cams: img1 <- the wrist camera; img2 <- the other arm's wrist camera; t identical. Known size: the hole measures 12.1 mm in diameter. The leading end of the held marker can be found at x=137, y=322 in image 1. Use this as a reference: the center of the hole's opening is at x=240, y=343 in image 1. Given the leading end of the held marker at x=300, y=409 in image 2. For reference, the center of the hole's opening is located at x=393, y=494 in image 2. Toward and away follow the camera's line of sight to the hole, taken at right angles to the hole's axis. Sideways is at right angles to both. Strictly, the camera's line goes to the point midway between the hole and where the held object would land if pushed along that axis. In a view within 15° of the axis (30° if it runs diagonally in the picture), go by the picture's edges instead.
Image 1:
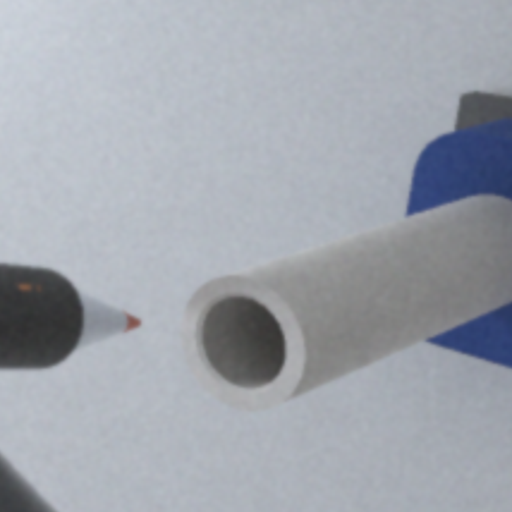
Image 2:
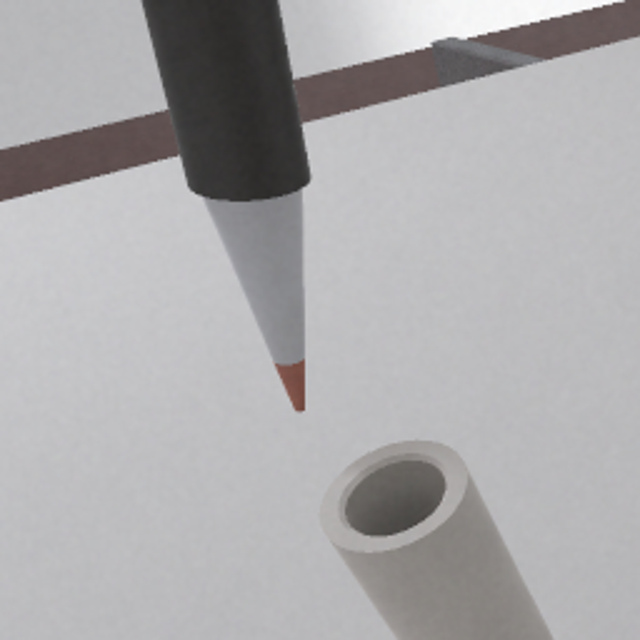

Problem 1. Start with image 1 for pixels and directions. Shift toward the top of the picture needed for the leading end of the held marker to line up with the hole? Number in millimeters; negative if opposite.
-7
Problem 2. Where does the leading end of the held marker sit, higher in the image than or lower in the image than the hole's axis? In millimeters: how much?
7 mm higher
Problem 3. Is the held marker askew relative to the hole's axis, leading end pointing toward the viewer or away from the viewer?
away
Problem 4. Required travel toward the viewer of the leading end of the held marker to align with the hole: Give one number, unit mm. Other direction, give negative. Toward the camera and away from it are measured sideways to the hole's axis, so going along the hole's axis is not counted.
6
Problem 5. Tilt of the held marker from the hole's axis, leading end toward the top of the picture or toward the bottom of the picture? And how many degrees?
8° down
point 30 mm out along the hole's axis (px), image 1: x=95, y=398
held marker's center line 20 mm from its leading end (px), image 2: x=263, y=239
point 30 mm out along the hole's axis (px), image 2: x=270, y=283
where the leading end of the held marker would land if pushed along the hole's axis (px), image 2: x=339, y=472
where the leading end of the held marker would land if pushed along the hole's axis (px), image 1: x=183, y=307
